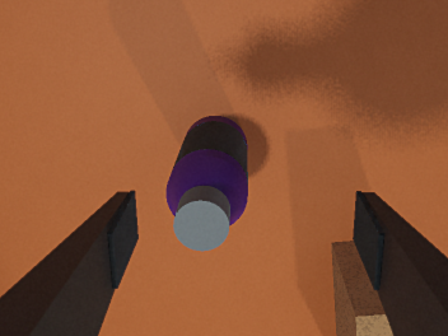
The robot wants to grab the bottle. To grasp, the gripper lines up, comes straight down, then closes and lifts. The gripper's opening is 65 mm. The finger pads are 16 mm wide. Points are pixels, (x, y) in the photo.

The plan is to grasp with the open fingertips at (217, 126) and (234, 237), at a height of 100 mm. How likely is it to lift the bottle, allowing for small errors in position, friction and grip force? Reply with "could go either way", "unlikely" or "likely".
could go either way
